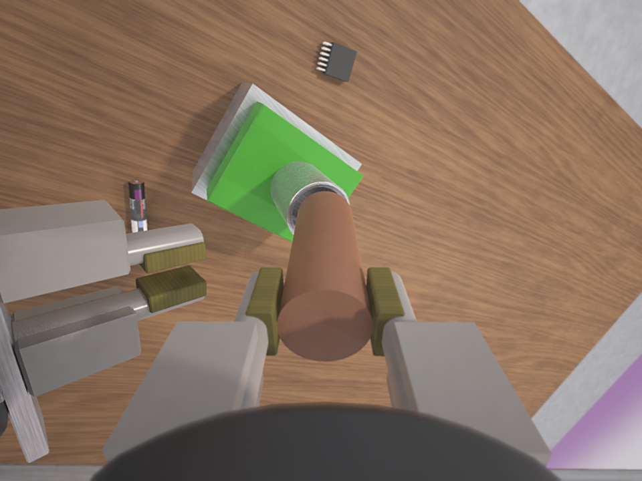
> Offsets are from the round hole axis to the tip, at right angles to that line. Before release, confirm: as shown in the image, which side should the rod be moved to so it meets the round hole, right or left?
Left
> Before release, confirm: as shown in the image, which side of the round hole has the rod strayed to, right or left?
Right
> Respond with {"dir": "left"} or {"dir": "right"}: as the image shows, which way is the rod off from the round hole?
{"dir": "right"}
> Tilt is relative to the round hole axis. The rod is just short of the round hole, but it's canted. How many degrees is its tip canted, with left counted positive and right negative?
-19.4°
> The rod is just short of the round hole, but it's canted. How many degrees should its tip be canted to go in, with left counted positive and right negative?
+19.4°
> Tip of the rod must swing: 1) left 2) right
1
